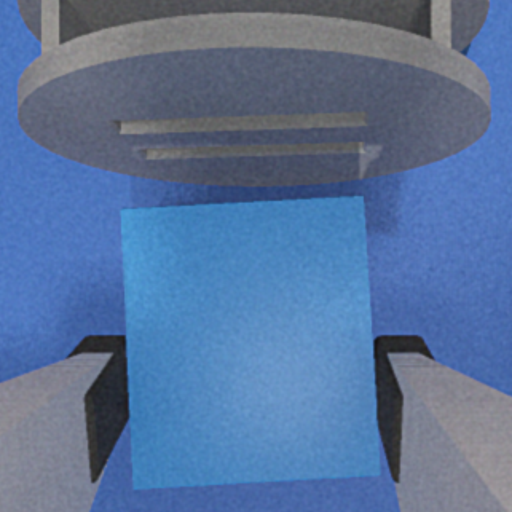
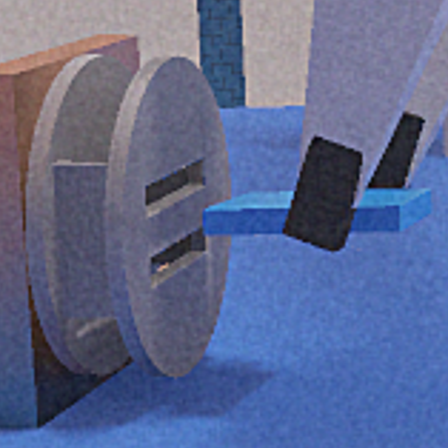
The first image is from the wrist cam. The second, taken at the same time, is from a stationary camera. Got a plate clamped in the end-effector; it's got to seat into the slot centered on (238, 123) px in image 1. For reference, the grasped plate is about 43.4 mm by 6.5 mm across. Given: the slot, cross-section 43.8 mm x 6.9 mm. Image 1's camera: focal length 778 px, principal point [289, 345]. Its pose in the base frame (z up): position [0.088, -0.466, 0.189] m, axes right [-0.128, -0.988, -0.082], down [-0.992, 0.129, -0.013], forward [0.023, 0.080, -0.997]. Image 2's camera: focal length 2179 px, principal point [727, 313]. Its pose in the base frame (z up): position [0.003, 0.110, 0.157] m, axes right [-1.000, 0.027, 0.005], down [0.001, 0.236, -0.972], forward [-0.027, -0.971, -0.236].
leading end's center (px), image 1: [243, 205]
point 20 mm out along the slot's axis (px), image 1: [239, 238]
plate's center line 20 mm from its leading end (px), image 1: [248, 314]
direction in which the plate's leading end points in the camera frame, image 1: [-0.06, -1.00, 0.05]
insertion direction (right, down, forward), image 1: [-0.01, -1.00, 0.01]
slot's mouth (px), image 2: [176, 186]
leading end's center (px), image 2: [226, 213]
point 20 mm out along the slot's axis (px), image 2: [251, 188]
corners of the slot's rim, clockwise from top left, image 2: [146, 188], [203, 159], [204, 184], [147, 215]
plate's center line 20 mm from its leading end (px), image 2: [302, 211]
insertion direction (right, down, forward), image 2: [-1.00, -0.03, 0.09]
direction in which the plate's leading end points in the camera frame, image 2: [-1.00, 0.02, 0.05]
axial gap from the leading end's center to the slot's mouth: 0.0131 m
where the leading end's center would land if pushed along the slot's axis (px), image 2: [177, 212]
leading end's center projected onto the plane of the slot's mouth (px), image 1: [242, 134]
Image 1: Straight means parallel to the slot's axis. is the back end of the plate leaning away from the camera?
no
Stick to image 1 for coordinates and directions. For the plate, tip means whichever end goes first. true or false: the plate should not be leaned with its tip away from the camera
true
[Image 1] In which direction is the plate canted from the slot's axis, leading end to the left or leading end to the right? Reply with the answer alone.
left
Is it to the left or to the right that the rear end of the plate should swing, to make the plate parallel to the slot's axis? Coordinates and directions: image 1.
left
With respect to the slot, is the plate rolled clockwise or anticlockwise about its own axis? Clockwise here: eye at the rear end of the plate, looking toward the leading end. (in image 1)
clockwise
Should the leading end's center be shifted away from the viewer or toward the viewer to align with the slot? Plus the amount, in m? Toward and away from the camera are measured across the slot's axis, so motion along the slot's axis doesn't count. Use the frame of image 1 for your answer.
0.0067 m toward
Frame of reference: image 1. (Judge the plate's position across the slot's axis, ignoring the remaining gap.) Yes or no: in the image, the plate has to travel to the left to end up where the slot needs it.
Yes
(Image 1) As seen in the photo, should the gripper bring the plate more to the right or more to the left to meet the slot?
It should bring it more to the left.
